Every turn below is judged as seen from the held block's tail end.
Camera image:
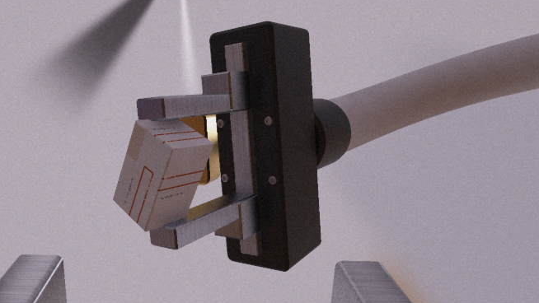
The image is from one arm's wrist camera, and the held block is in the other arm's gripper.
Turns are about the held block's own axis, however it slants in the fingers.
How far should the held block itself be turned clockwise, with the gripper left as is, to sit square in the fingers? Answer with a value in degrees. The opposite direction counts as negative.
30
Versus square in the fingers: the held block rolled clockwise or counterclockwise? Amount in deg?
Counterclockwise, 30°
